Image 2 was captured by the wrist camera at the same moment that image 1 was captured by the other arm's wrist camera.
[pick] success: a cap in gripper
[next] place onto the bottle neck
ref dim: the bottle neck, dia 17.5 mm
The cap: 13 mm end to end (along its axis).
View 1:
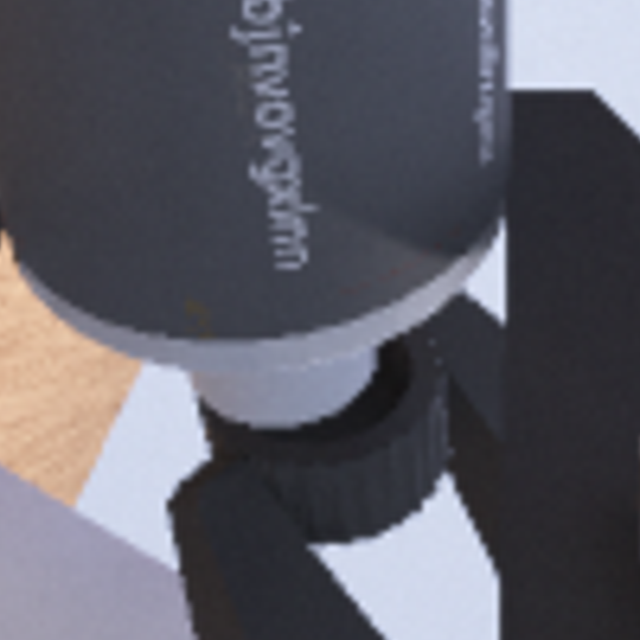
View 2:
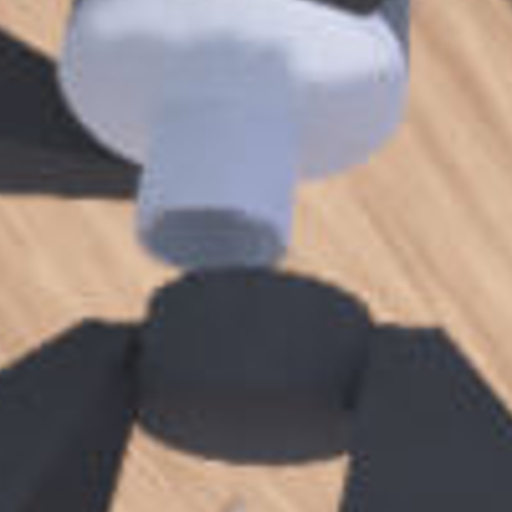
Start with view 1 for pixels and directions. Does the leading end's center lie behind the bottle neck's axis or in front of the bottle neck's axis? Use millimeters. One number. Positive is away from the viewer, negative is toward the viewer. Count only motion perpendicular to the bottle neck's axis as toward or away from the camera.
5.3

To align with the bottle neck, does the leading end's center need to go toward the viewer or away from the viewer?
Toward

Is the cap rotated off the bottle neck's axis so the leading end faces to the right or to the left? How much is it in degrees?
Left, 1.2°
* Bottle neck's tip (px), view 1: [281, 358]
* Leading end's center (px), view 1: [317, 371]
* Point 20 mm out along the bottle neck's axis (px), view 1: [303, 492]
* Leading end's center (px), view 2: [259, 319]
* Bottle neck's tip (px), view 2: [210, 244]
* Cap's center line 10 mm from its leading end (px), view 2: [253, 406]
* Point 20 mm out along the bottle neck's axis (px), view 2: [191, 417]
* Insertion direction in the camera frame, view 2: [0.00, -0.86, 0.52]
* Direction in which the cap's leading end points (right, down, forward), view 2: [-0.02, -0.85, 0.53]
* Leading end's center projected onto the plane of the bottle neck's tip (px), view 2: [266, 253]
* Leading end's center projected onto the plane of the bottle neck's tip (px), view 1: [309, 314]

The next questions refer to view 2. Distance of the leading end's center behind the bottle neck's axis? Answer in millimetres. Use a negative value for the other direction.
0.4

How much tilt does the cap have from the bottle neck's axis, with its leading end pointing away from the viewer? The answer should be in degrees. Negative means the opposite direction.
0.9

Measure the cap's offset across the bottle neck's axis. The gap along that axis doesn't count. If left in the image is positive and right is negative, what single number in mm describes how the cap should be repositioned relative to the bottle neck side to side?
+6.2 mm
